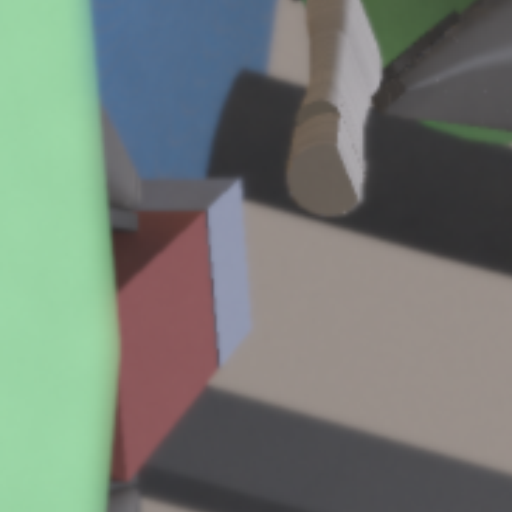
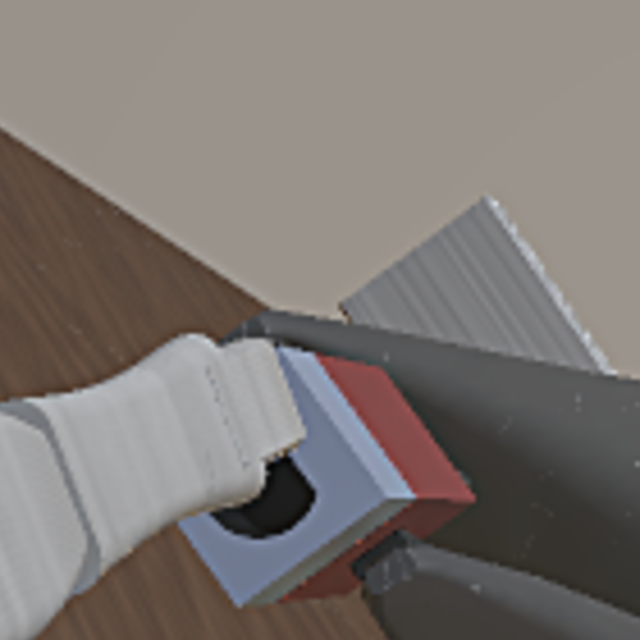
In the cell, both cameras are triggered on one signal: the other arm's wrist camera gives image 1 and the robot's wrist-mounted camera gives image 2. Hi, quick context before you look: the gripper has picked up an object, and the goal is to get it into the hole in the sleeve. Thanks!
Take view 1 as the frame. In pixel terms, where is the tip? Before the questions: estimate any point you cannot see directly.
(327, 180)
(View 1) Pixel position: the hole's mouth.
(168, 254)
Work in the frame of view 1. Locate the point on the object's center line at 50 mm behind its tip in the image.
(344, 33)
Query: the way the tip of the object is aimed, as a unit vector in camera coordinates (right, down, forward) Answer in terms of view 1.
[0.15, 0.38, -0.91]
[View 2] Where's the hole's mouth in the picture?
(258, 476)
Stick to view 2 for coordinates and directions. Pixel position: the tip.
(258, 398)
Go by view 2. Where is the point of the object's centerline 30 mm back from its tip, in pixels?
(70, 484)
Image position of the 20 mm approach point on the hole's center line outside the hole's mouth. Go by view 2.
(176, 472)
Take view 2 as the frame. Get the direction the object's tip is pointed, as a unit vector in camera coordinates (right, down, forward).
[0.12, -0.19, 0.98]
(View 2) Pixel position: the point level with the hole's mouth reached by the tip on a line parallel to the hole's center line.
(349, 411)
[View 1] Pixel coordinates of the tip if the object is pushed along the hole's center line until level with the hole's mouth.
(262, 253)
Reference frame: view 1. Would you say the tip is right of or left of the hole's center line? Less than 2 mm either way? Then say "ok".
right
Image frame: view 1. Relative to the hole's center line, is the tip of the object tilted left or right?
right
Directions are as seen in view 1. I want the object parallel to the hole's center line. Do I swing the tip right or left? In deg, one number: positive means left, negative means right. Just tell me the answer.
9
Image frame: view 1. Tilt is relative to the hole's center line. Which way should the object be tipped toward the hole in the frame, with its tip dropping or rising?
rising
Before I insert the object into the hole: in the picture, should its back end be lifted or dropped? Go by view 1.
Dropped
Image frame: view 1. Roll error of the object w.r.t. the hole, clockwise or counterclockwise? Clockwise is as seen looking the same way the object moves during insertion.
clockwise
